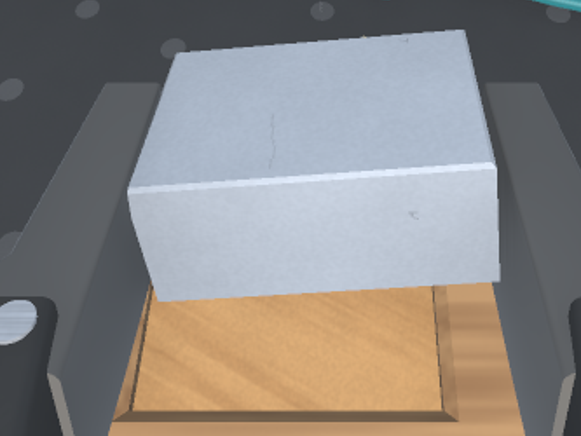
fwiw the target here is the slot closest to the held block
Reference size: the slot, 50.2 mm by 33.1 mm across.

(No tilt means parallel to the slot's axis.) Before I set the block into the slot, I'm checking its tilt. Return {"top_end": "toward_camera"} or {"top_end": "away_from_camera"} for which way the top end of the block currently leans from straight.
{"top_end": "away_from_camera"}
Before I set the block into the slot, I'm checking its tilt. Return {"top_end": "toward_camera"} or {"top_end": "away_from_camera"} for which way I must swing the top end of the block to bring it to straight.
{"top_end": "toward_camera"}
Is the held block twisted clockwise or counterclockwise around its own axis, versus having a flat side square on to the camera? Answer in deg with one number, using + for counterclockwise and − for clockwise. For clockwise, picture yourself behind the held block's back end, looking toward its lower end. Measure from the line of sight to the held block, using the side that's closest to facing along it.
-9
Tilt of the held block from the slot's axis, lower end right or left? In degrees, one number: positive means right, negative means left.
4
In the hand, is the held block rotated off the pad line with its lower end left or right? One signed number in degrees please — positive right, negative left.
6
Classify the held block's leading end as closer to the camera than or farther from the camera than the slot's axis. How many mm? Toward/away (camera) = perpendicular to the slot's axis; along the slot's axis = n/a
farther, 5 mm
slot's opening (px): [290, 295]
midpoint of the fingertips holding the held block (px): [322, 141]
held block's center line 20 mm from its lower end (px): [314, 108]
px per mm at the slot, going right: 5.8
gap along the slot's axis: 22 mm
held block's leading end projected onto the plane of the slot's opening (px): [331, 262]
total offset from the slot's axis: 9 mm
